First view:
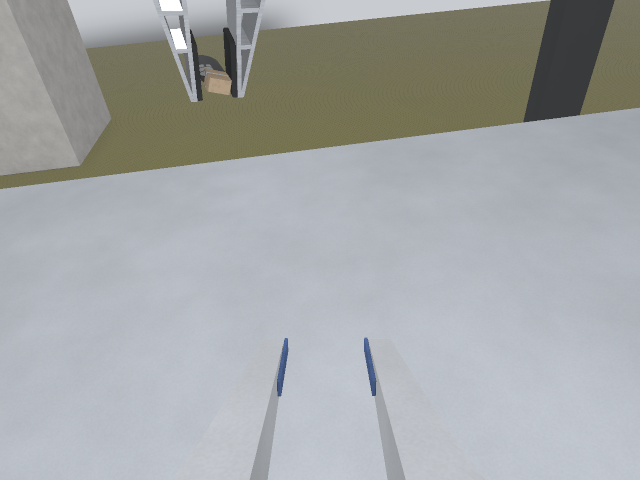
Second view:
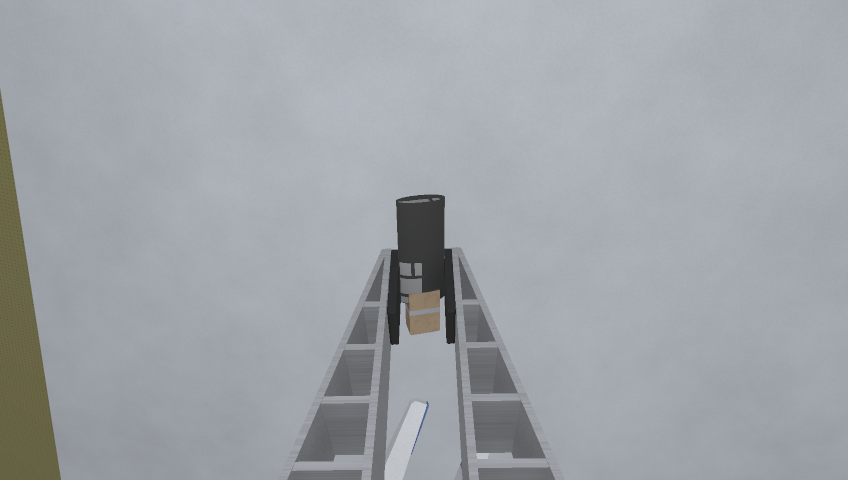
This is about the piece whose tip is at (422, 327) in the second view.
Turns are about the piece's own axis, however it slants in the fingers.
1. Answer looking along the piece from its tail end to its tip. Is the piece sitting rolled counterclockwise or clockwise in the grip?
counterclockwise
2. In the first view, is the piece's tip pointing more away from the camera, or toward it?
toward
